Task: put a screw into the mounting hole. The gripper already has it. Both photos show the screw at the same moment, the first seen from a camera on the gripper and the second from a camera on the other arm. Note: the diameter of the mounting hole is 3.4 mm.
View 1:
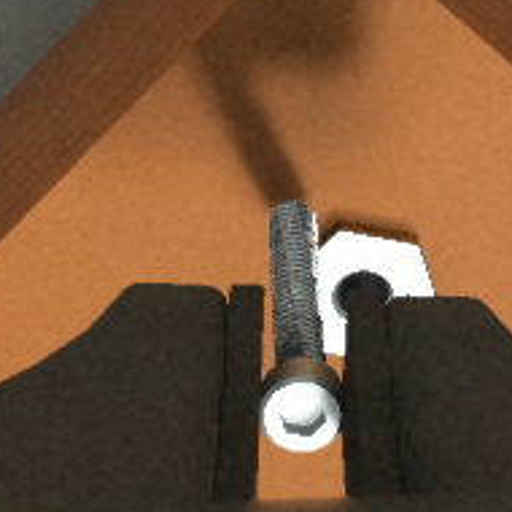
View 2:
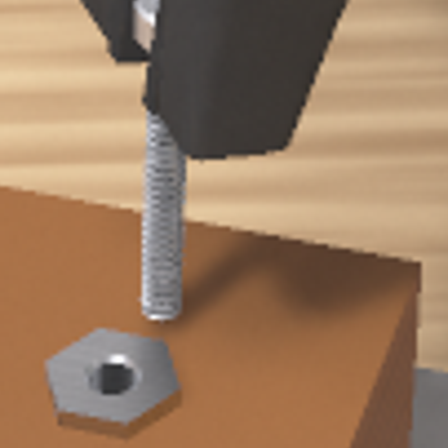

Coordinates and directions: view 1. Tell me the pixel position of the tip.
(292, 219)
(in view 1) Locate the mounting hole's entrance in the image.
(363, 297)
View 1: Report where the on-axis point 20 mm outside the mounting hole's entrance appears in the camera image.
(377, 471)
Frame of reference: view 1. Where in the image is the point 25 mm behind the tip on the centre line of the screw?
(302, 410)
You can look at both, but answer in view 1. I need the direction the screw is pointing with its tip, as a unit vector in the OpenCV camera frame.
[-0.04, -0.38, 0.93]
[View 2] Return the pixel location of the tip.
(160, 309)
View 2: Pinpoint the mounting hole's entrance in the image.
(112, 374)
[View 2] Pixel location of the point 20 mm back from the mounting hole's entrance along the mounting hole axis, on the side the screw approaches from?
(97, 146)
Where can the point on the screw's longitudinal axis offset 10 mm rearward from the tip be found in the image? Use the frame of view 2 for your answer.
(164, 197)
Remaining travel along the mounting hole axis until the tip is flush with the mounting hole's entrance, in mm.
0.2 mm
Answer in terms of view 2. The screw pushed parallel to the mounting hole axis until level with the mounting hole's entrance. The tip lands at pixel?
(160, 311)
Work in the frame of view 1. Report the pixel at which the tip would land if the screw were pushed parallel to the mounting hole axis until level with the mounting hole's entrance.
(292, 218)
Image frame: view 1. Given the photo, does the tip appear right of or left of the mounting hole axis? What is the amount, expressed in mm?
left, 4.3 mm
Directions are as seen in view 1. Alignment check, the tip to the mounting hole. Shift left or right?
right
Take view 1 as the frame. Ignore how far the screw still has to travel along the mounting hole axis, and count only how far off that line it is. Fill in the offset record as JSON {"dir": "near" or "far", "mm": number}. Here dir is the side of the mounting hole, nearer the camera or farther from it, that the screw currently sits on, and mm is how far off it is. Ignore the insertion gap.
{"dir": "near", "mm": 6.1}
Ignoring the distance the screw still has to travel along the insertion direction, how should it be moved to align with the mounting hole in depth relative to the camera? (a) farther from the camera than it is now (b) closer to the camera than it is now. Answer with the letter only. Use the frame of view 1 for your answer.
a
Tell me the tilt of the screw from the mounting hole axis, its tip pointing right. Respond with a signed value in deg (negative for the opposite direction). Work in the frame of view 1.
-1
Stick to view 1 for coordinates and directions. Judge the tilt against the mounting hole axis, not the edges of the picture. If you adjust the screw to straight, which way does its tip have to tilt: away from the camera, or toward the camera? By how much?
Toward the camera, 4 degrees
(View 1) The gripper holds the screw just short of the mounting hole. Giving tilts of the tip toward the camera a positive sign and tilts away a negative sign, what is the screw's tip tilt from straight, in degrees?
-4°
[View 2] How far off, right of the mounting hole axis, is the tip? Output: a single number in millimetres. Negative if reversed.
+3.7
